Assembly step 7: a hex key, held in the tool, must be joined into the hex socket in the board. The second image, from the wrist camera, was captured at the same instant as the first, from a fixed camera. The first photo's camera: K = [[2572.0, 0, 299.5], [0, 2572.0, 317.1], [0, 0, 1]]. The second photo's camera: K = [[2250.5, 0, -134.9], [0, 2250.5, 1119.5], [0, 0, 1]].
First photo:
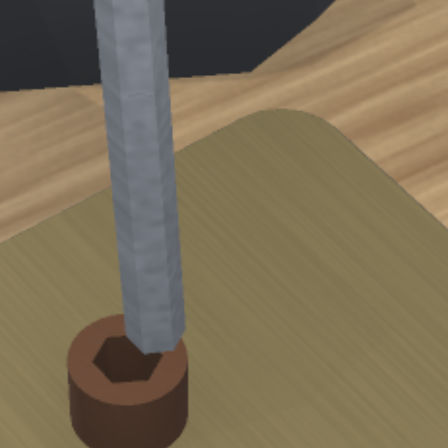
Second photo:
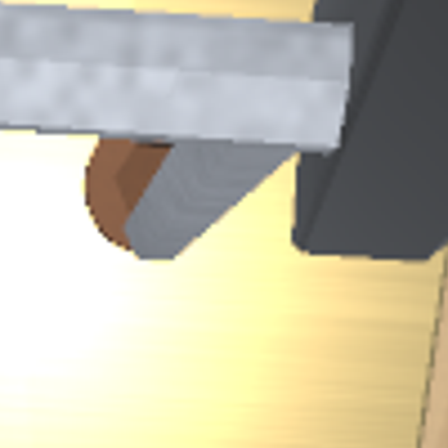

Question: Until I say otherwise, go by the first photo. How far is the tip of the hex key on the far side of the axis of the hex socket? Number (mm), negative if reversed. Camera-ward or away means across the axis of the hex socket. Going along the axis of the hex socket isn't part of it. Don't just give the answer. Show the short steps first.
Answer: Tip at x=156, y=334, hex socket at x=127, y=358
Gap along the axis ≈ 0.2 mm
Pushed straight in, it lands at x=156, y=336
Its miss has a component of 21.5 px away from the camera
Scale that way ≈ 9.64 px/mm
Offset = 21.5 / 9.64 = 2.2 mm
Answer: +2.2
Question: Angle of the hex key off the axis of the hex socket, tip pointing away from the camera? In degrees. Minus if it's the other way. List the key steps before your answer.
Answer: Tip at x=156, y=334
30 mm back along its center line: x=133, y=61
If it were straight, that would be at x=150, y=52
The difference has a component of 7.8 px towards the camera
At about 9.76 px/mm, that's 7.8 / 9.76 = 0.8 mm
Its rear end leans asin(0.8 / 30) = 2° that way, so its tip points away from the camera
Answer: +2
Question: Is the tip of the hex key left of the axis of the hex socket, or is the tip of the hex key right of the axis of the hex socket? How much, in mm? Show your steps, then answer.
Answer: Tip at x=156, y=334, hex socket at x=127, y=358
Gap along the axis ≈ 0.2 mm
Pushed straight in, it lands at x=156, y=336
Its miss has a component of 29.2 px right
Scale that way ≈ 12.77 px/mm
Offset = 29.2 / 12.77 = 2.3 mm
Answer: Right, 2.3 mm
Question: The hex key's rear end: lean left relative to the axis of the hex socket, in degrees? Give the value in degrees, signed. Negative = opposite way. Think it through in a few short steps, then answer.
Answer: Tip at x=156, y=334
30 mm back along its center line: x=133, y=61
If it were straight, that would be at x=150, y=52
The difference has a component of 17.0 px left
At about 14.34 px/mm, that's 17.0 / 14.34 = 1.2 mm
Its rear end leans asin(1.2 / 30) = 2° that way, so its tip points right
Answer: +2
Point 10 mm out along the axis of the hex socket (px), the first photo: x=124, y=272
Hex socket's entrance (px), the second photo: x=154, y=180
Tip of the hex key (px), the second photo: x=157, y=229
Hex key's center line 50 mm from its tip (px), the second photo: x=217, y=157
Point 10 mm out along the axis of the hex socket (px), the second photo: x=162, y=174
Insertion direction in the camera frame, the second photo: [0.07, -0.35, 0.93]
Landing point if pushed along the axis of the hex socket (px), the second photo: x=156, y=230
